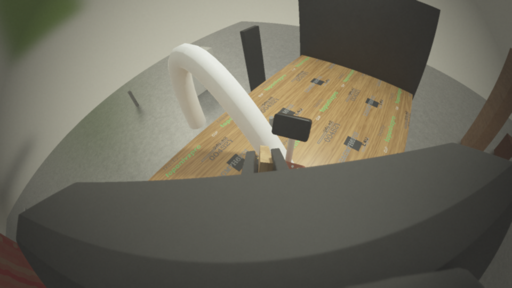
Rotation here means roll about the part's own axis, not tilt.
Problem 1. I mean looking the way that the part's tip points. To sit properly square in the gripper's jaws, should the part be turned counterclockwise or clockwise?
Counterclockwise

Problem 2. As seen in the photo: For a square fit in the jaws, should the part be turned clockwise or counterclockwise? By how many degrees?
Counterclockwise, 12.3°

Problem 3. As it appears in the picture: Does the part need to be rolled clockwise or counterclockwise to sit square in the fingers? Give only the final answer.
Counterclockwise
